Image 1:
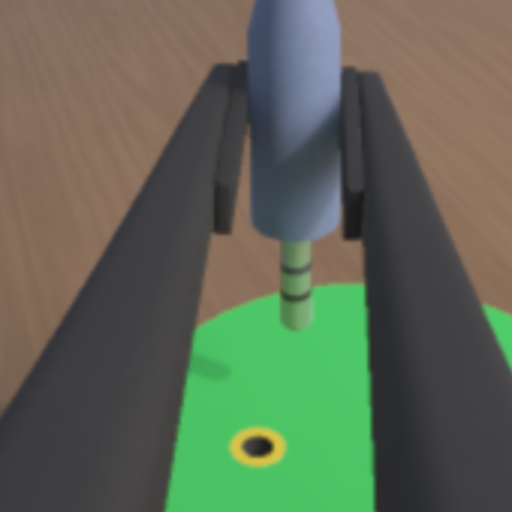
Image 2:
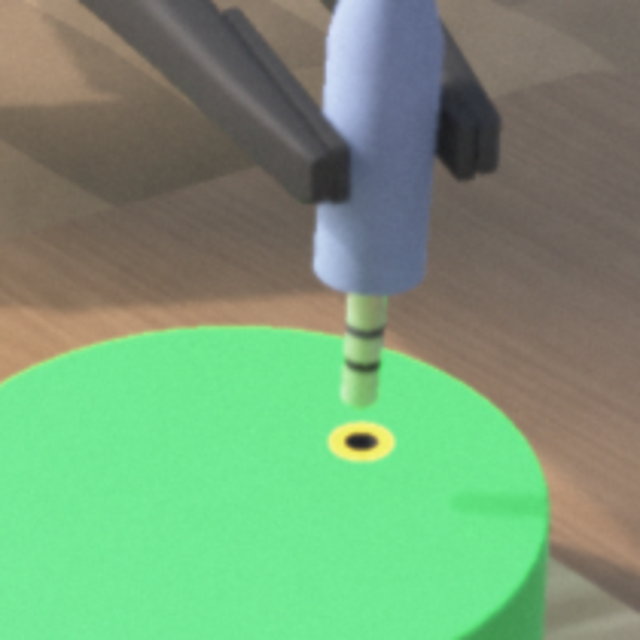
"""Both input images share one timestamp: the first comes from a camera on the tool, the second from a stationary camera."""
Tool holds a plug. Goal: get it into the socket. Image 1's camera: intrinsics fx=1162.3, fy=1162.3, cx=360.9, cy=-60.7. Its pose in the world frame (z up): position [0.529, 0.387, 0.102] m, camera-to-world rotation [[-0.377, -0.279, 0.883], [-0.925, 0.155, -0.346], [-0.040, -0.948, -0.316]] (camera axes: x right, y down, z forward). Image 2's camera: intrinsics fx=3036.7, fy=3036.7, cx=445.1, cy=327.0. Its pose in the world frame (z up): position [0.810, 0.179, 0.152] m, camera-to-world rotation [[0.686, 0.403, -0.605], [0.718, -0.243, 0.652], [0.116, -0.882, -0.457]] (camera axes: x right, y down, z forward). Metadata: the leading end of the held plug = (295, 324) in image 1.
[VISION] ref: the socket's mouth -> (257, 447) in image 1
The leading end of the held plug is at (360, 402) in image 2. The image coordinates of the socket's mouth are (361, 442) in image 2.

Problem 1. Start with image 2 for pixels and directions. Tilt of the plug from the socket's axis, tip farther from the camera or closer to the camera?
closer

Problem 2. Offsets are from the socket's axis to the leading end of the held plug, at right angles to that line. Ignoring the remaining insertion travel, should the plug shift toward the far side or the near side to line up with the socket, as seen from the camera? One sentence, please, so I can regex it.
It should shift toward the far side.

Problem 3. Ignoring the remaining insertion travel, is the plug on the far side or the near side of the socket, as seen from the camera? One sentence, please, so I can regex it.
It is on the near side.

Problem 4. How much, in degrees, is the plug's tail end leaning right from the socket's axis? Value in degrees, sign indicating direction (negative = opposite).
+3

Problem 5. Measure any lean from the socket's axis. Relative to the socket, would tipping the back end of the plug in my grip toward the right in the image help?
No
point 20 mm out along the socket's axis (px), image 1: (266, 289)
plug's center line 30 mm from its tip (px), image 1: (294, 87)
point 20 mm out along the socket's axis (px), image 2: (364, 263)
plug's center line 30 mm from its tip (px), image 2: (381, 108)
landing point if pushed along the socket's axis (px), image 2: (358, 494)
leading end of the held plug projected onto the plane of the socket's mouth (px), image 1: (291, 400)
